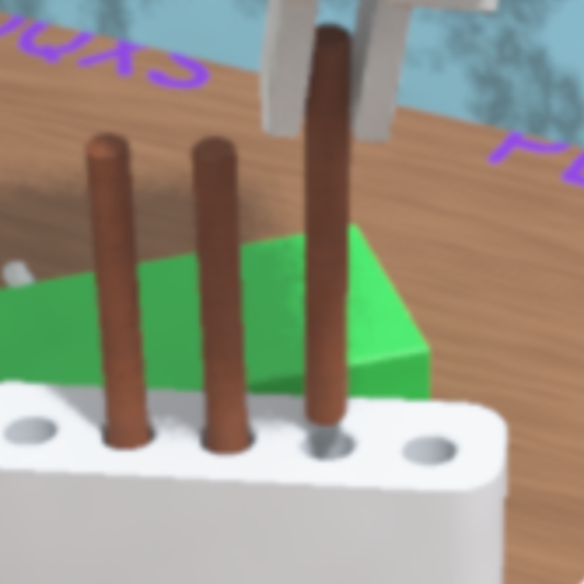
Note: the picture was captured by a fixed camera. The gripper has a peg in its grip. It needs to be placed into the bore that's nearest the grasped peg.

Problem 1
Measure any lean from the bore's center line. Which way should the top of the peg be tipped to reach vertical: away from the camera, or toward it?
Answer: away

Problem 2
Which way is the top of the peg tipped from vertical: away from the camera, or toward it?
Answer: toward

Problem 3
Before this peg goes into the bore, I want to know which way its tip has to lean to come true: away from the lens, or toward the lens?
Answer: Toward the lens

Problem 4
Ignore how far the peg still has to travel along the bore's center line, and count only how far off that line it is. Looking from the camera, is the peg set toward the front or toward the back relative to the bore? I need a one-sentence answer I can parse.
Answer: It is set toward the back.
